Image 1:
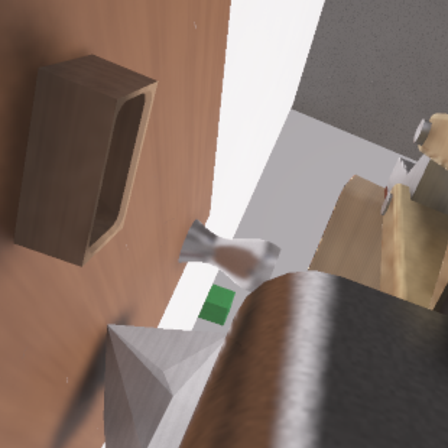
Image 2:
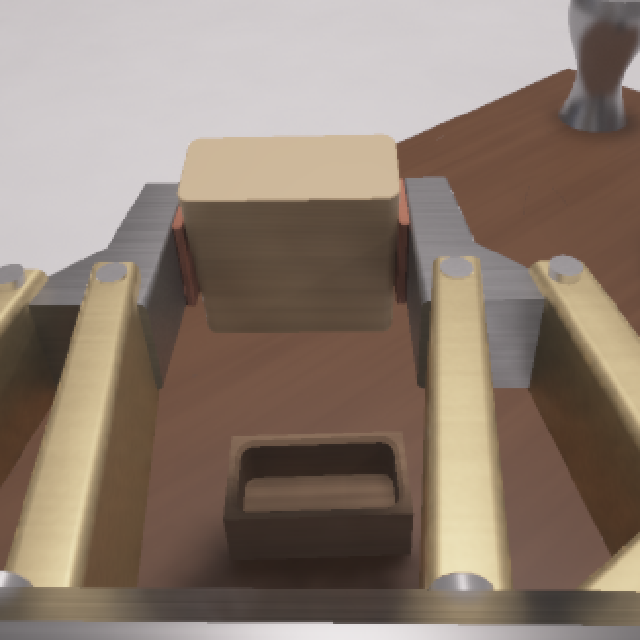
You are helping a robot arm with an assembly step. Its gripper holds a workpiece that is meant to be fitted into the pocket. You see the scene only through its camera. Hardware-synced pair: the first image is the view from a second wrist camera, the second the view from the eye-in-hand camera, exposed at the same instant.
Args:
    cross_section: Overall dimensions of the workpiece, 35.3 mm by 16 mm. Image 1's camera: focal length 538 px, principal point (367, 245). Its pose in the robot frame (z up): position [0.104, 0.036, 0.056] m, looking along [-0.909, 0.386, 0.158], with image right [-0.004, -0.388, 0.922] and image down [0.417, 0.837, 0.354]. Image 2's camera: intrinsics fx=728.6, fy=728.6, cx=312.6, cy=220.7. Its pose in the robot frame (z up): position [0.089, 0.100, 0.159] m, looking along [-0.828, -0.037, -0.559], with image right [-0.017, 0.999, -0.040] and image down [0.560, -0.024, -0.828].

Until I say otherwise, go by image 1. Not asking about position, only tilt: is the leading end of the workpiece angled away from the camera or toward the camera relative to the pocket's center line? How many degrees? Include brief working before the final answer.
If it were straight, the workpiece would be seen about 95° from end-on
It's seen about 85° from end-on
Its back end leans 95 - 85 = 10° toward the camera, so its leading end points away from the camera
Final answer: Away, 10°
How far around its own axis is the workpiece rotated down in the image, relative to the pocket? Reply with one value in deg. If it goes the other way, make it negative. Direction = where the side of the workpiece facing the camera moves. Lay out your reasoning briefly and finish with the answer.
Across its leading end, its midline runs from (299, 296) to (349, 179)
Matched to the pocket, that would run from (300, 295) to (349, 179)
So it's rolled about 2° up in the image
Final answer: -2
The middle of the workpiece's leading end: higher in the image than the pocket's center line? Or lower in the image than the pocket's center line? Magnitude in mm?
Higher, 2.2 mm
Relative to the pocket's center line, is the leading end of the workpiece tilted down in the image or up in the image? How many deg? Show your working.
Leading end at (323, 240)
10 mm back along its center line: (359, 257)
If it were straight, that would be at (359, 254)
The difference has a component of 3.1 px down in the image
At about 3.91 px/mm, that's 3.1 / 3.91 = 0.8 mm
Its back end leans asin(0.8 / 10) = 5° that way, so its leading end points up in the image
Final answer: Up, 5°
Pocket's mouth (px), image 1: (120, 172)
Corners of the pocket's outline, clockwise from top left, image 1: (120, 108), (152, 92), (120, 223), (88, 254)
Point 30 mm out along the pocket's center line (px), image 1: (241, 218)
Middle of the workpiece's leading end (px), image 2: (300, 299)
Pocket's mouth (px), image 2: (317, 472)
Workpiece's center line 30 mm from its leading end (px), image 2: (291, 185)
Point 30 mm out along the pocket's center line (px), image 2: (312, 382)
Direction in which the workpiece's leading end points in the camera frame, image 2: [0.04, 0.71, 0.70]
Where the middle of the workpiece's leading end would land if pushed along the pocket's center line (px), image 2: (311, 465)
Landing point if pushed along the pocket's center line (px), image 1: (125, 165)
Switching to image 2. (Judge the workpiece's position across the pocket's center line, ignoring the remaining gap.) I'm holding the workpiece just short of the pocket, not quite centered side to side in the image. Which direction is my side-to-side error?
Leftward.
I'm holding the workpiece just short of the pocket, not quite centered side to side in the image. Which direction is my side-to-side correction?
Rightward.
